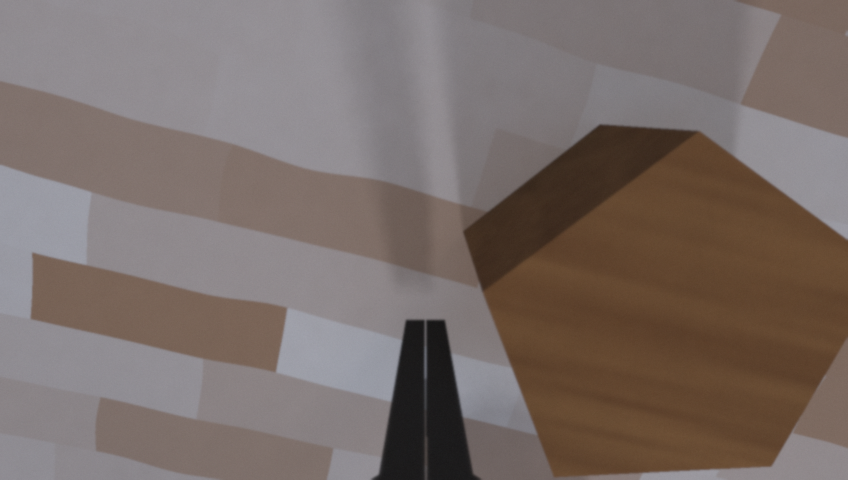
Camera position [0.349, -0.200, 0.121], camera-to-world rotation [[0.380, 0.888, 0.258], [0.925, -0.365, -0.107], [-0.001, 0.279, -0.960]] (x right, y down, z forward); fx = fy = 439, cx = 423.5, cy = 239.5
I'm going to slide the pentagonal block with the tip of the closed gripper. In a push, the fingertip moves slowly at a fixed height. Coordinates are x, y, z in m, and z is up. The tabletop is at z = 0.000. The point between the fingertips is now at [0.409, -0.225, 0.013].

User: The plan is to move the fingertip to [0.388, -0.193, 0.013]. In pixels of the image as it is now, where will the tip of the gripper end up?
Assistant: [507, 248]

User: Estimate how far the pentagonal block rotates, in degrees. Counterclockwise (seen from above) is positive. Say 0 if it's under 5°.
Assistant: -25
